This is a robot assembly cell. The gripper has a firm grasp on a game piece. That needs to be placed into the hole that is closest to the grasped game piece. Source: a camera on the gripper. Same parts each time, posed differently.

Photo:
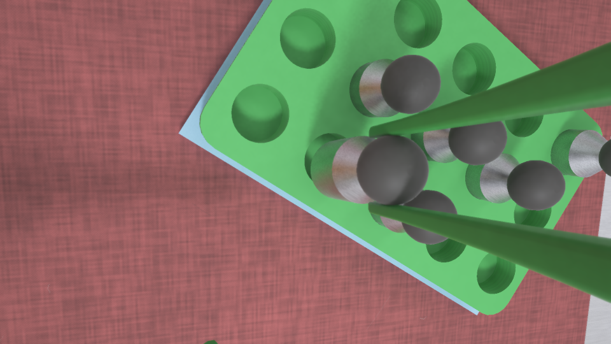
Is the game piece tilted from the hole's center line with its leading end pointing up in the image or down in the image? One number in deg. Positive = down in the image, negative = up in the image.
7

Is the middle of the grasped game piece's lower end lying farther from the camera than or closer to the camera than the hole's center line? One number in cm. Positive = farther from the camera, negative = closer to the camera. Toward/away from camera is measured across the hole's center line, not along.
-0.08
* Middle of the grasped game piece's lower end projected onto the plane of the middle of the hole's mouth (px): x=327, y=166

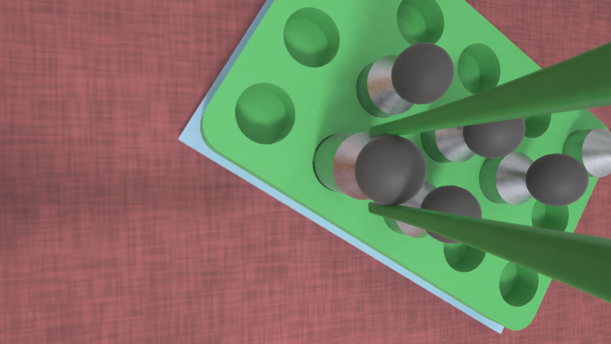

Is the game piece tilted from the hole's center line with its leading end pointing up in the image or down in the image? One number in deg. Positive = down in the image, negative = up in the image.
-4

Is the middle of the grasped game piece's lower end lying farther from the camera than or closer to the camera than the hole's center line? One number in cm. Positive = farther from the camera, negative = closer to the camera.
0.00
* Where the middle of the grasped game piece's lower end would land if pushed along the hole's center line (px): x=339, y=162

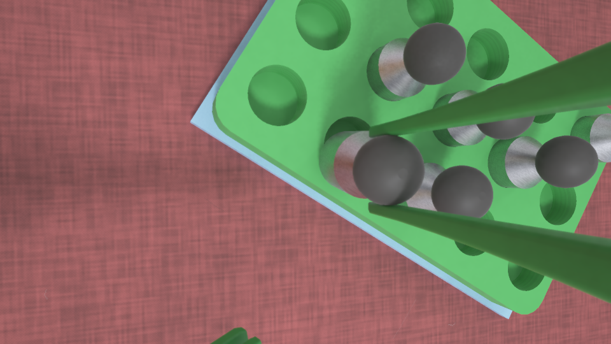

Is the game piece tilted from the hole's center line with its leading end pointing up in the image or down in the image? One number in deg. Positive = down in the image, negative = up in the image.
-4

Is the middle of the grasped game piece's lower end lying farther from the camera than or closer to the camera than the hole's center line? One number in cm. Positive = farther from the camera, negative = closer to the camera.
-0.38
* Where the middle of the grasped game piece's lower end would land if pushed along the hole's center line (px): x=344, y=160

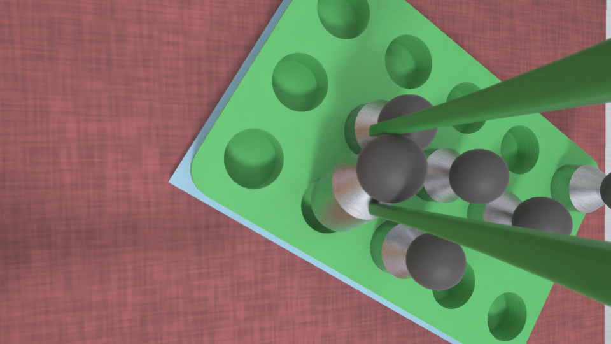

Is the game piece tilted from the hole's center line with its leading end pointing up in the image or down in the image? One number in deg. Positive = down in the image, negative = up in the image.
19

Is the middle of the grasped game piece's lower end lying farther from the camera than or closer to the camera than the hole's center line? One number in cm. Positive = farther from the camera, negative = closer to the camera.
0.10
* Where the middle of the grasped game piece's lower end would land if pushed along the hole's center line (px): x=331, y=201

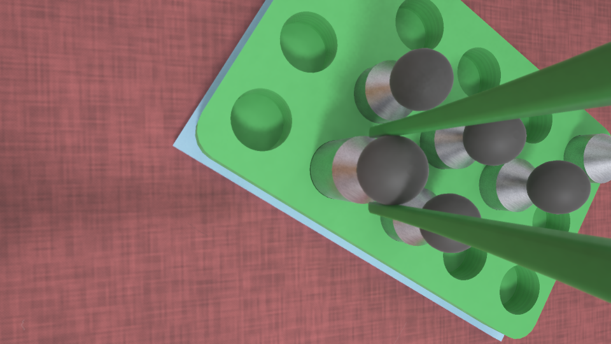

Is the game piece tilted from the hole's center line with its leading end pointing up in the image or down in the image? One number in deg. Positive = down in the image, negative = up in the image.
0

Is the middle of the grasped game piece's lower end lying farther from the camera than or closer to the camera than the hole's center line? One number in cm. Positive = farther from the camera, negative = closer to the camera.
0.00
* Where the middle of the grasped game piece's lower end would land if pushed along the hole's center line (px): x=337, y=169

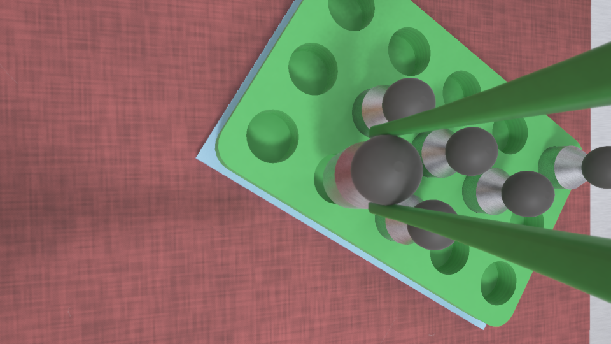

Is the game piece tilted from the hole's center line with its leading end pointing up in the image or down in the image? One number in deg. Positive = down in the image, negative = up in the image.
5

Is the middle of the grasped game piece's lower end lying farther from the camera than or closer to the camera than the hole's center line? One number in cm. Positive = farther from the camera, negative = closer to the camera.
-0.44
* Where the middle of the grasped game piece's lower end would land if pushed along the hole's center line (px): x=329, y=178

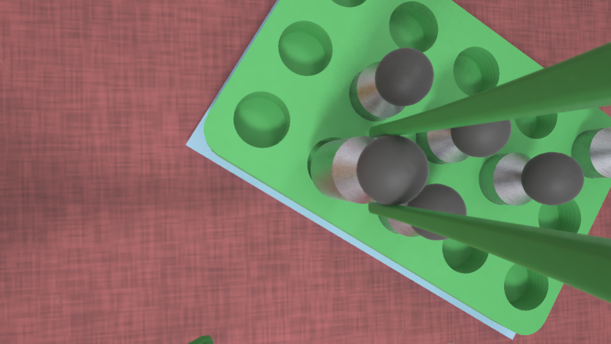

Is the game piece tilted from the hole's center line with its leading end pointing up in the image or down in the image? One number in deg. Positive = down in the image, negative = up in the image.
-3

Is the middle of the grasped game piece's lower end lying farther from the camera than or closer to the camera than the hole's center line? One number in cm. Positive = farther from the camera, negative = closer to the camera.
-0.22
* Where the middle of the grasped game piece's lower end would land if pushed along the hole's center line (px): x=330, y=170

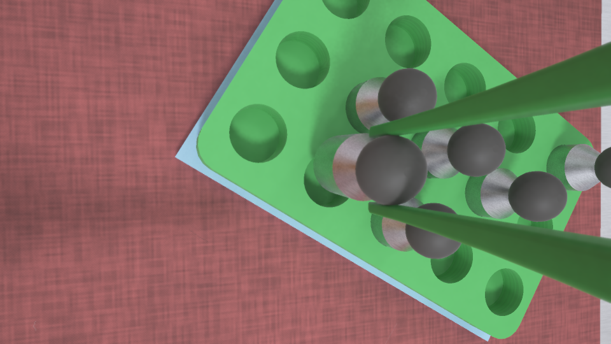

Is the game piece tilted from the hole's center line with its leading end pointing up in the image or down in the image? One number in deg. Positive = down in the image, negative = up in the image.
-3

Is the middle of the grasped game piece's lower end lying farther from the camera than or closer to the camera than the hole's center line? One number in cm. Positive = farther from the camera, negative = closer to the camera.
0.04
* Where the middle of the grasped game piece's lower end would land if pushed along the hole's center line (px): x=331, y=164
